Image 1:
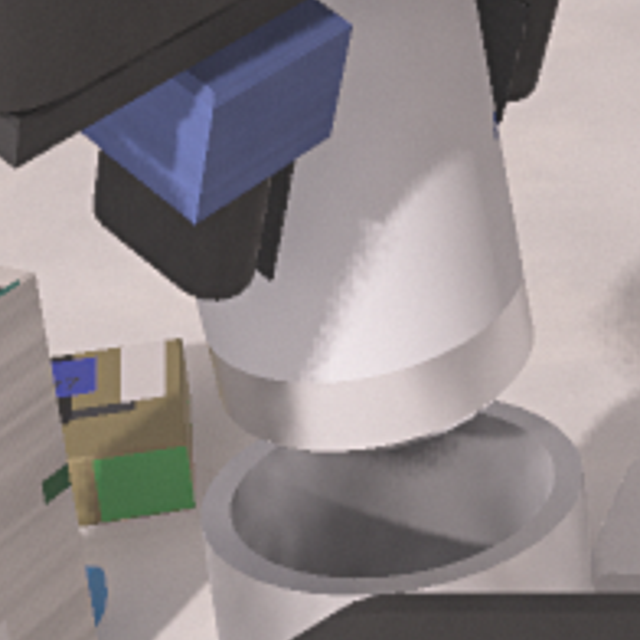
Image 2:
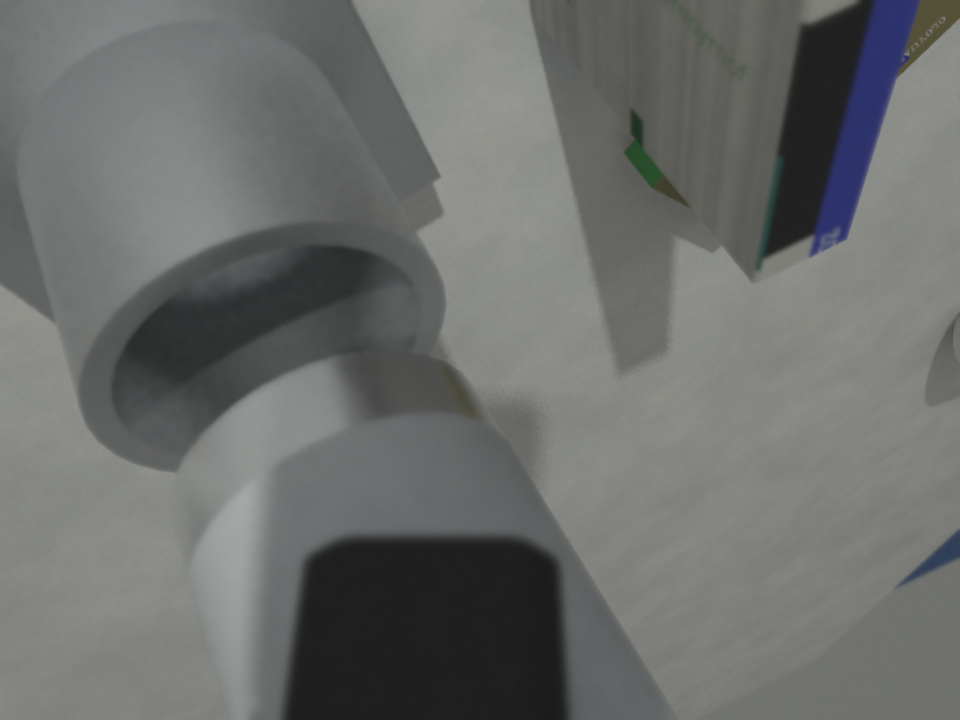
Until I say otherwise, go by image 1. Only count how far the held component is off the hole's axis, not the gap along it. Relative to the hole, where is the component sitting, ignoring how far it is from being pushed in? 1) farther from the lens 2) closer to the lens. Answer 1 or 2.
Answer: 1

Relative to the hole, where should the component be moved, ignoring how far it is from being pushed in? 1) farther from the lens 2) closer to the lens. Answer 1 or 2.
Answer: 2

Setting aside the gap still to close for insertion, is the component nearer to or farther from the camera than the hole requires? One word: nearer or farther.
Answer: farther

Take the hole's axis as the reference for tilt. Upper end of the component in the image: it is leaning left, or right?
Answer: left

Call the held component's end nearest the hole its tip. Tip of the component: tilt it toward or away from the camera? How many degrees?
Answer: Toward, 4°

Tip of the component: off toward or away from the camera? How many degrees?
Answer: Away, 4°

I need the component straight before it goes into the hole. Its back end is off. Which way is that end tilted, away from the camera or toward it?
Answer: Toward the camera.
